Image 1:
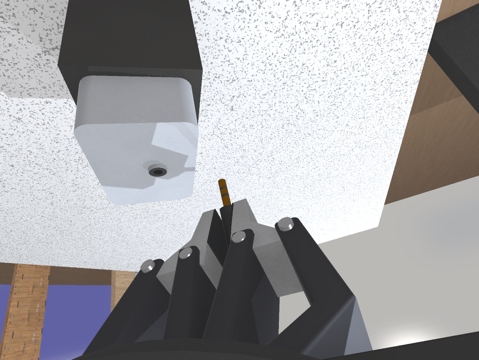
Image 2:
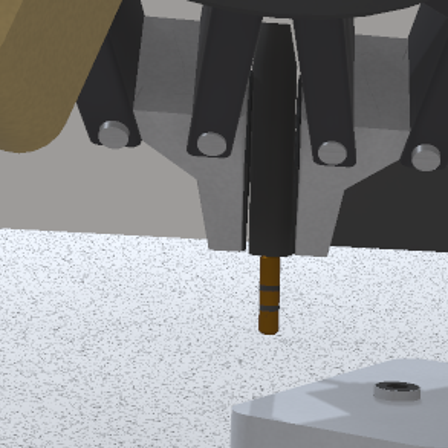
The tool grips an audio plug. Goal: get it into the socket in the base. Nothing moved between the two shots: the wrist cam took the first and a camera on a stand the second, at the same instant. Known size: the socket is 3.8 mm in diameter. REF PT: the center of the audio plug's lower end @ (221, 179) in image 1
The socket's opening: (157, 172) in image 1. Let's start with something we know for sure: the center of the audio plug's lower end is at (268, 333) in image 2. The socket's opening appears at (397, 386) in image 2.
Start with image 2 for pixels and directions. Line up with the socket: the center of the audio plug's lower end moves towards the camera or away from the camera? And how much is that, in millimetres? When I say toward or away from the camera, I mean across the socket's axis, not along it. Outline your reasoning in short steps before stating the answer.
Image 2: tip at (268, 333), socket at (397, 386)
Image 1: tip at (221, 179), socket at (157, 172)
Let g be the gap along the axis, d the offset away from image 2's camera, and s the offset to the right in image 2
s ≈ -22.4 mm
In image 2 it looks 7.8 mm out along the axis: 0.98 g + 0.21 d + 0.01 s = 7.8
In image 1 it looks 27.6 mm across the axis (right is positive): 0.52 d - 0.85 s = 27.6
Solving: g = 4.7 mm, d = 16.5 mm
Final answer: 16.5 mm towards
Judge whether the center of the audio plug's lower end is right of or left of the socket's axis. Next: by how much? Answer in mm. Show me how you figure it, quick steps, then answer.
Tip at (268, 333), socket at (397, 386)
Gap along the axis ≈ 4.8 mm
Pushed straight in, it lands at (267, 360)
Its miss has a component of 131.3 px left
Scale that way ≈ 5.86 px/mm
Offset = 131.3 / 5.86 = 22.4 mm
Final answer: 22.4 mm left
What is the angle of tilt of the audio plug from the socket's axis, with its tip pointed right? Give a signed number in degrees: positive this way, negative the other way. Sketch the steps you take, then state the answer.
Tip at (268, 333)
50 mm back along its center line: (275, 43)
If it were straight, that would be at (281, 44)
The difference has a component of 6.1 px left
At about 6.01 px/mm, that's 6.1 / 6.01 = 1.0 mm
Its rear end leans asin(1.0 / 50) = 1° that way, so its tip points right
Final answer: 1
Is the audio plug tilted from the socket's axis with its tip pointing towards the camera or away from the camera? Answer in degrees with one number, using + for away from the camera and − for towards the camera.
-2
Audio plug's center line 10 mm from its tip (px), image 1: (226, 199)
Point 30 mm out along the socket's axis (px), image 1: (162, 240)
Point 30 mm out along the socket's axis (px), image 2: (407, 210)
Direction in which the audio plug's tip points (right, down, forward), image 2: [-0.06, 0.98, 0.20]
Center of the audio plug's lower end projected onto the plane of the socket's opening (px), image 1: (219, 171)
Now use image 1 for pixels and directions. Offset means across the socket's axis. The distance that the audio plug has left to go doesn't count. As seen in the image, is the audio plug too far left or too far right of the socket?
Too far right
